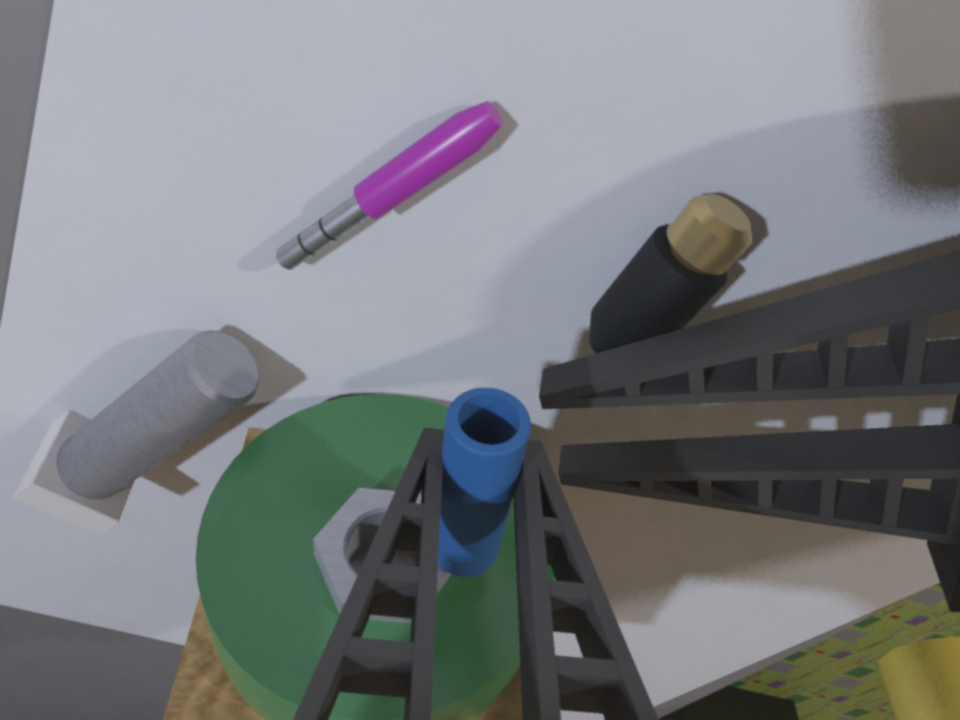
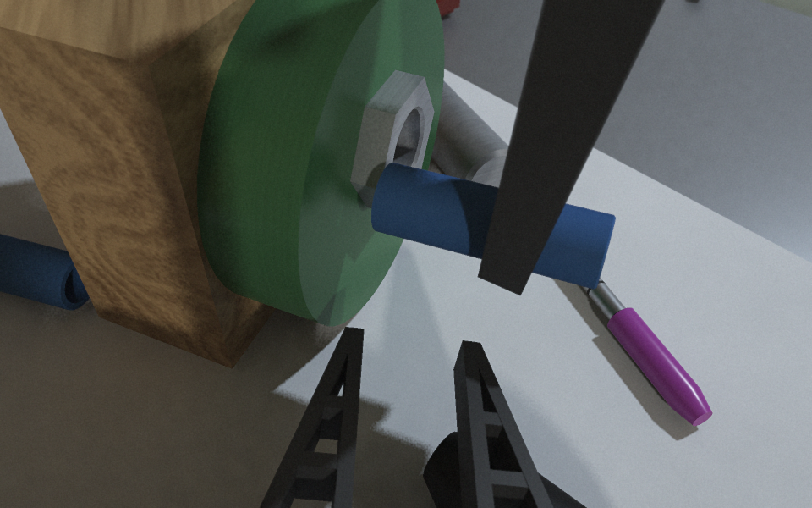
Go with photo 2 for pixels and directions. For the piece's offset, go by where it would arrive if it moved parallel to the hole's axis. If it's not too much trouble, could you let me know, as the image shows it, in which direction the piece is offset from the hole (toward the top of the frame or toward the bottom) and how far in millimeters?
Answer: Toward the bottom of the frame, 13.5 mm
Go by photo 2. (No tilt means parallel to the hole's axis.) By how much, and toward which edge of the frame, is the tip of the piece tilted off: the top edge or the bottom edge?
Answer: 2.1° toward the bottom edge
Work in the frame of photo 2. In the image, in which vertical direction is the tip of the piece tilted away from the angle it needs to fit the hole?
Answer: Down
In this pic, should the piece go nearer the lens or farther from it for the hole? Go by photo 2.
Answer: Farther
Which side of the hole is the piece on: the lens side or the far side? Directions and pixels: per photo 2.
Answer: the lens side
